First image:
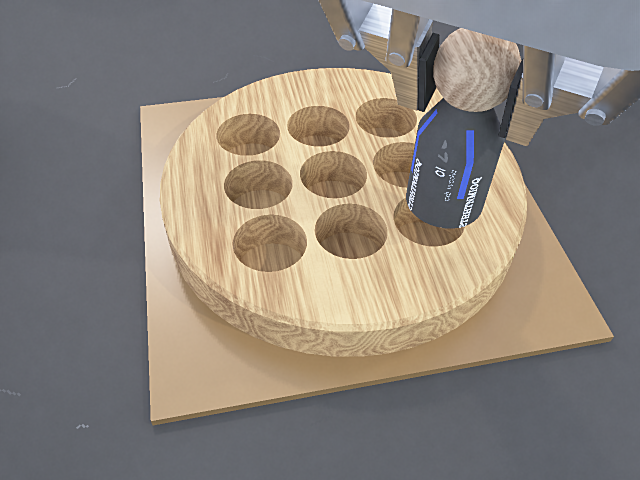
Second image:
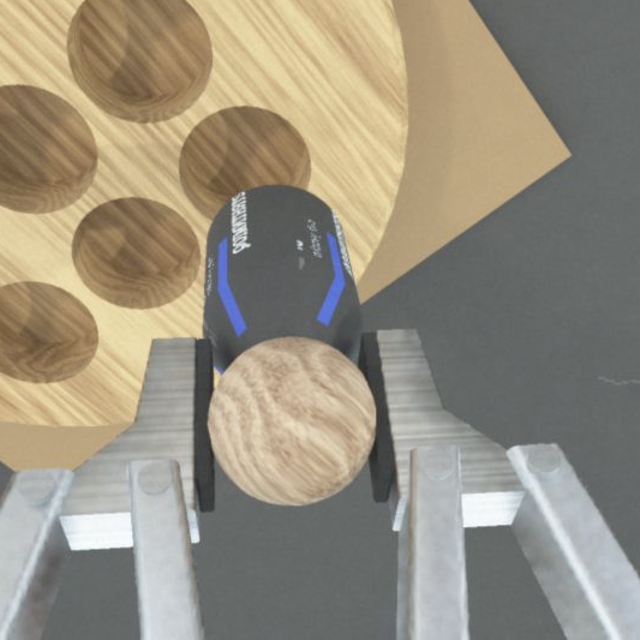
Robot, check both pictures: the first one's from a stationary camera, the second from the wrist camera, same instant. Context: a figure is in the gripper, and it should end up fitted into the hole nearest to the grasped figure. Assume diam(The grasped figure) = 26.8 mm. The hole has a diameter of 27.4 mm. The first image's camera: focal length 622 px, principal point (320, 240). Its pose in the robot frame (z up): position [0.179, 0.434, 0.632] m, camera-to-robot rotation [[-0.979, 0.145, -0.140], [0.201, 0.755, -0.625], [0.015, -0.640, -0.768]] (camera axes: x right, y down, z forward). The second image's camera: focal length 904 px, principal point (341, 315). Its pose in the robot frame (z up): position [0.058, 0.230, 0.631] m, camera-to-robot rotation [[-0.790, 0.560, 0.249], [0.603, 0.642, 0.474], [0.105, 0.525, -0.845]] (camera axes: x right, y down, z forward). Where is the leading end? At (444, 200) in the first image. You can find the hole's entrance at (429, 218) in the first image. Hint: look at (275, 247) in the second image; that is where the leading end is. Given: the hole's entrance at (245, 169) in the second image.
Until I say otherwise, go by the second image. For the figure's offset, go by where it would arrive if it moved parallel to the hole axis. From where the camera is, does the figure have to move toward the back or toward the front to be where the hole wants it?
front

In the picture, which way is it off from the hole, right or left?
right

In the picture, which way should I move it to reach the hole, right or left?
left

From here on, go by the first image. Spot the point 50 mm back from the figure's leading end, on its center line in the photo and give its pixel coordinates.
(473, 79)

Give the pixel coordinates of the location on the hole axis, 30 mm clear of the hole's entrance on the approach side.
(442, 160)

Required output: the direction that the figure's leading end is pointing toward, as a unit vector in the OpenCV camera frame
[-0.02, 0.64, 0.77]

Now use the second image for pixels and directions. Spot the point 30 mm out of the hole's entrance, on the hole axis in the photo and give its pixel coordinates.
(248, 235)

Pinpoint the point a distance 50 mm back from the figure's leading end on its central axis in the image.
(290, 404)

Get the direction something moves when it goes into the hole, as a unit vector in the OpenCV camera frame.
[-0.11, -0.52, 0.84]

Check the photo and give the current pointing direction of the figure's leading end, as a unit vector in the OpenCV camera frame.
[-0.11, -0.52, 0.84]

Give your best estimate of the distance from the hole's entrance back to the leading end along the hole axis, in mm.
20.1 mm

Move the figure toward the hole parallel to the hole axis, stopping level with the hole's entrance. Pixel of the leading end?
(271, 203)

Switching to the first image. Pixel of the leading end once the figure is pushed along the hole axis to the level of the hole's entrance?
(435, 237)

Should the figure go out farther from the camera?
Yes

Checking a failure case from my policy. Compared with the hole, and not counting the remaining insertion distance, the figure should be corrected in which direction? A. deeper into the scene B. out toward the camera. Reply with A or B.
A

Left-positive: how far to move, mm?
3.7 mm

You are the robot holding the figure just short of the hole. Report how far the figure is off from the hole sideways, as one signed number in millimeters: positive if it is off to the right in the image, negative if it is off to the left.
+3.7 mm
